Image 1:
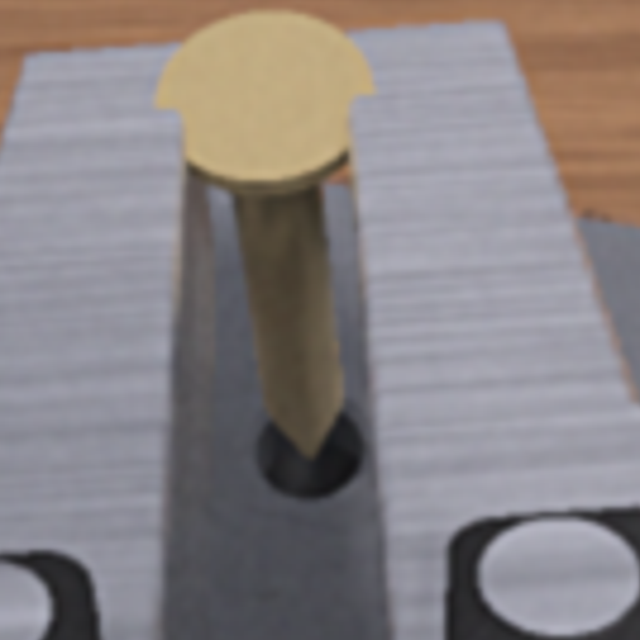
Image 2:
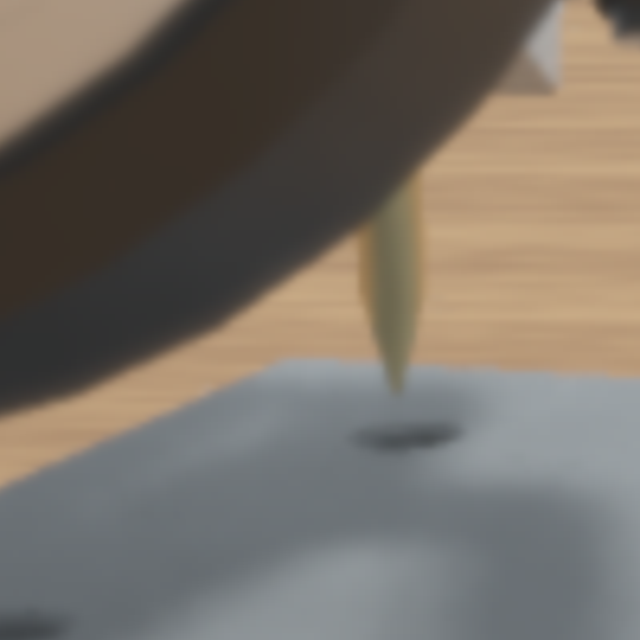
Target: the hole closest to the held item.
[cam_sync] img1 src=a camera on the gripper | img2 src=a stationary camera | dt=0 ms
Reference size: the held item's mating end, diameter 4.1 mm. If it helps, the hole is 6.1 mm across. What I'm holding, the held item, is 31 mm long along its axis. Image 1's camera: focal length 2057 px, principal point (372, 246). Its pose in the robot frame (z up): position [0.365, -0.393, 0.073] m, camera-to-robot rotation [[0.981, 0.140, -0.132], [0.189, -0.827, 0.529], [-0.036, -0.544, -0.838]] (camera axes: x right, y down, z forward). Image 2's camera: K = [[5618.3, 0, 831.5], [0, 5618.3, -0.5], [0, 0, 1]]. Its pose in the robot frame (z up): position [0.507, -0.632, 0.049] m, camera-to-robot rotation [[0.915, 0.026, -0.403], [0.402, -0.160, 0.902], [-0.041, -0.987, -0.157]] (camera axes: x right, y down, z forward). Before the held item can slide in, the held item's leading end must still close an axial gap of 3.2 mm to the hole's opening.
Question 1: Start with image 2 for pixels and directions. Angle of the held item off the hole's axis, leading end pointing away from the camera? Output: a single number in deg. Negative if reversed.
-1

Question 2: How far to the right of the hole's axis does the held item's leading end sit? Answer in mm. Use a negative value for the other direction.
-0.4

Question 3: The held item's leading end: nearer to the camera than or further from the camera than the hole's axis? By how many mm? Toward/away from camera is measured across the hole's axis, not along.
2.1 mm nearer

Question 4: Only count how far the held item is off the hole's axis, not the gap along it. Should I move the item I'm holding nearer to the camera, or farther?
I should move it farther.
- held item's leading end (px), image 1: (310, 453)
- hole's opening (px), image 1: (309, 445)
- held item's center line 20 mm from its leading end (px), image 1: (283, 242)
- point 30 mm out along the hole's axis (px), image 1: (266, 126)
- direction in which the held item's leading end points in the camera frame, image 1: [0.04, 0.57, 0.82]
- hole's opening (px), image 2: (406, 435)
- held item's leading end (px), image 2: (397, 392)
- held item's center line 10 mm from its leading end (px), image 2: (389, 226)
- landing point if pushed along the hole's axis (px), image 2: (400, 444)
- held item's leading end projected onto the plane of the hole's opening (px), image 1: (313, 480)

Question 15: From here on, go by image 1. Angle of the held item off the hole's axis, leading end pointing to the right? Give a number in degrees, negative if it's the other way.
0

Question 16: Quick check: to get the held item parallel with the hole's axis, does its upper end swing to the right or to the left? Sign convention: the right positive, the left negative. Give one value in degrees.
0
